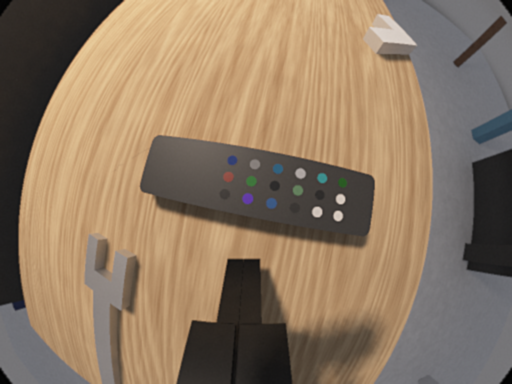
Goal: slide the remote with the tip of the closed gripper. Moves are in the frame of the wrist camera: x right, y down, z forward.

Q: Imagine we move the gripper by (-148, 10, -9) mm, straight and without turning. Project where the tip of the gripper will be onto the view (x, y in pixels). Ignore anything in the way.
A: (83, 257)

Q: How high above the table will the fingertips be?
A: 24 mm

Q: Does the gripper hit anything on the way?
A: No.

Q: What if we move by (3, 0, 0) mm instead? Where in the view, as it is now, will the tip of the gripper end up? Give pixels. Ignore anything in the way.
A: (248, 263)

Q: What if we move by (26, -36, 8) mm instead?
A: (281, 211)

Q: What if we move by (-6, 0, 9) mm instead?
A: (237, 258)
